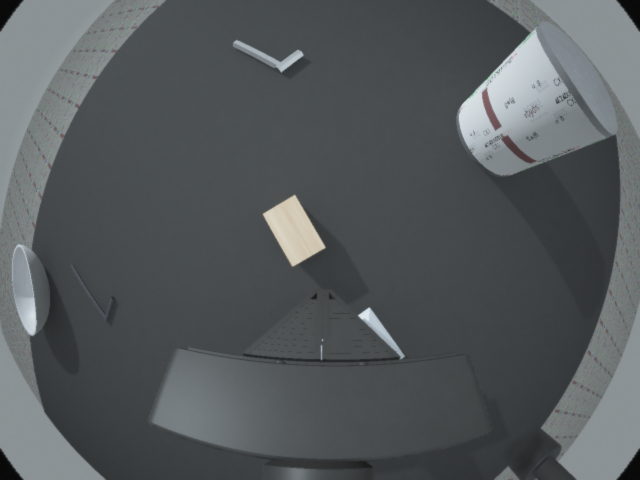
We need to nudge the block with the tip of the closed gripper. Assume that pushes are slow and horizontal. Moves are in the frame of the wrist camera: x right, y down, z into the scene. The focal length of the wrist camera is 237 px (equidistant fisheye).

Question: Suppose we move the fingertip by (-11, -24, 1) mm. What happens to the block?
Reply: It slides along with almost no turn.
